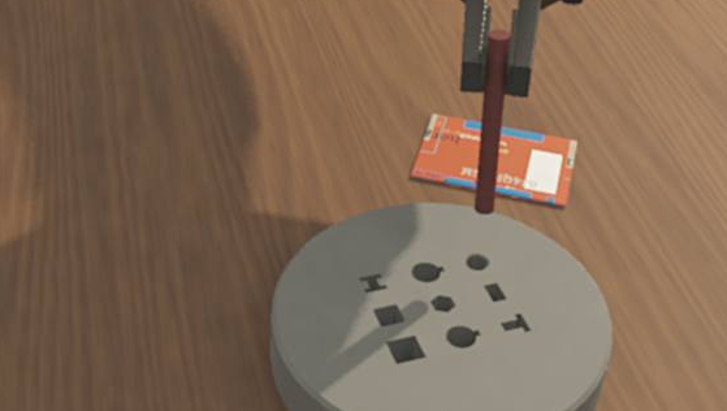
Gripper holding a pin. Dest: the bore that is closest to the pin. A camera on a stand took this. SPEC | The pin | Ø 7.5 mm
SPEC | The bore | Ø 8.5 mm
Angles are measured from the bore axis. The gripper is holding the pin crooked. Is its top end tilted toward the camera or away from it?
away
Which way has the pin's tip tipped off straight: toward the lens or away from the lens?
Toward the lens, by 3°.
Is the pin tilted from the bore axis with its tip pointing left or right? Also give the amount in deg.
right, 3°
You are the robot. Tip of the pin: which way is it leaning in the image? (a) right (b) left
a
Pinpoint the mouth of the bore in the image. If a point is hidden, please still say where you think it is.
(476, 261)
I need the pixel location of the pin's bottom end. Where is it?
(484, 208)
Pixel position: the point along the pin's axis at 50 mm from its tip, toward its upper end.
(494, 92)
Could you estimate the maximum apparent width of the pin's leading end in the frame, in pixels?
20 px
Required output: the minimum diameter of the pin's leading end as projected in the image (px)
12 px
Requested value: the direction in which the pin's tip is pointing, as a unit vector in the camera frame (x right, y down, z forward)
[-0.07, 0.85, 0.52]
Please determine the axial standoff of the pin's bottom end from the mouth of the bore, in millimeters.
25.4 mm
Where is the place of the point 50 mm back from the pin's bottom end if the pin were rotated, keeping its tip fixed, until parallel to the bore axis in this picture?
(500, 97)
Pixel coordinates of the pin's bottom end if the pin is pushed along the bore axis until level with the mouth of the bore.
(476, 260)
